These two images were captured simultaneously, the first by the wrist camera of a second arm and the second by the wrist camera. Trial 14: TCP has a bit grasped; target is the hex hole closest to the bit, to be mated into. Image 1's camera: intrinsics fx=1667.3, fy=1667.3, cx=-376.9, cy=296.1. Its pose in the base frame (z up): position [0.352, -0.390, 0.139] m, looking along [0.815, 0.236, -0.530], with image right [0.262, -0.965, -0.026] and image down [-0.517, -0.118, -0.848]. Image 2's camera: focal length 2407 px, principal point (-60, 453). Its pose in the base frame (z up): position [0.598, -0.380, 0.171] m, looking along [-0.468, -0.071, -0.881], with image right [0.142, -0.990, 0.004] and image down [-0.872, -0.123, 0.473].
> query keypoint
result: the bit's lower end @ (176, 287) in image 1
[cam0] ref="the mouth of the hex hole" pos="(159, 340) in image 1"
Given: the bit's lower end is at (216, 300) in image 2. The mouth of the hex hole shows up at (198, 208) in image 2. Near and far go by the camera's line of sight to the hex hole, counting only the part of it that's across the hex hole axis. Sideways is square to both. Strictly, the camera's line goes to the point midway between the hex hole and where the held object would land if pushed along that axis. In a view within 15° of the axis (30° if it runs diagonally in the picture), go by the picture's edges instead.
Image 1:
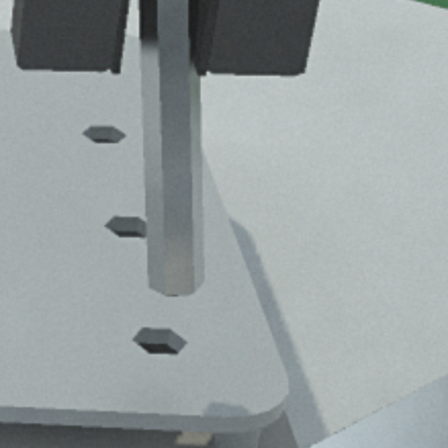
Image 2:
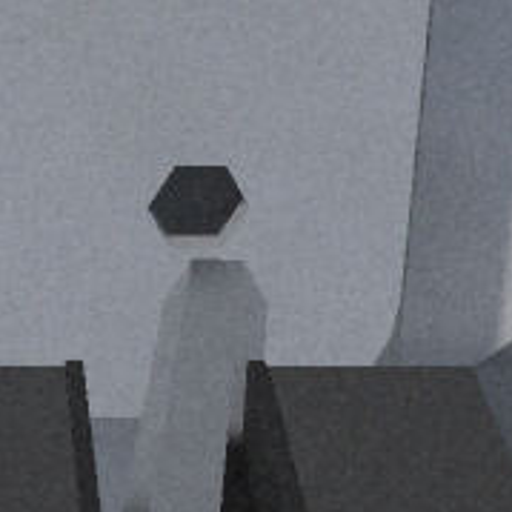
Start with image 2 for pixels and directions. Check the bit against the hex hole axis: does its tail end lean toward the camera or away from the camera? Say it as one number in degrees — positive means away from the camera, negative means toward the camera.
-9
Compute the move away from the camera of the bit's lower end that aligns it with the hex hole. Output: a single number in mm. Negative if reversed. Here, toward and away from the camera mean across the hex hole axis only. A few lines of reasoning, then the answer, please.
Image 2: tip at (216, 300), hex hole at (198, 208)
Image 1: tip at (176, 287), hex hole at (159, 340)
Let g be the gap along the axis, d the offset away from image 2's camera, and s the offset to the right in image 2
s ≈ -0.4 mm
In image 2 it looks 6.0 mm out along the axis: 0.39 g + 0.92 d = 6.0
In image 1 it looks 6.8 mm out along the axis: 0.85 g - 0.47 d + 0.26 s = 6.8
Solving: g = 9.5 mm, d = 2.5 mm
So: -2.5
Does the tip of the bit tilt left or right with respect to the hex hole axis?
Right
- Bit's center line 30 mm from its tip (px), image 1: (169, 51)
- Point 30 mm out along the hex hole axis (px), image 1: (196, 127)
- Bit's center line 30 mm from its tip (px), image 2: (194, 470)
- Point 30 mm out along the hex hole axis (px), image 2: (251, 412)
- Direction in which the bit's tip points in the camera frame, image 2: [0.14, -0.36, 0.92]
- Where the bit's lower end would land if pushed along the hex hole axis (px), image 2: (201, 242)
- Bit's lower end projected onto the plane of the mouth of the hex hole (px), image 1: (165, 351)
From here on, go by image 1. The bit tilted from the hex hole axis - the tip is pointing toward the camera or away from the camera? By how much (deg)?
Toward, 5 degrees
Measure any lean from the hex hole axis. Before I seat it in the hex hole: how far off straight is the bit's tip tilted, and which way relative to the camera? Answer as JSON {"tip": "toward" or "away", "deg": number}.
{"tip": "toward", "deg": 5}
